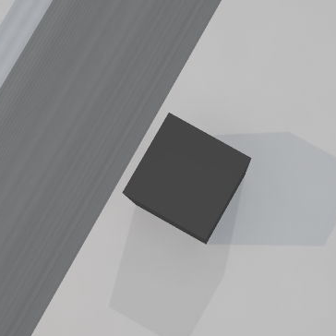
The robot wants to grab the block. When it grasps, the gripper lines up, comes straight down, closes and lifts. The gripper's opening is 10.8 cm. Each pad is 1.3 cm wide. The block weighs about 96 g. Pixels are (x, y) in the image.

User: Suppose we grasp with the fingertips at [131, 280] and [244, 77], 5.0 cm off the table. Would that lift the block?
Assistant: Yes.
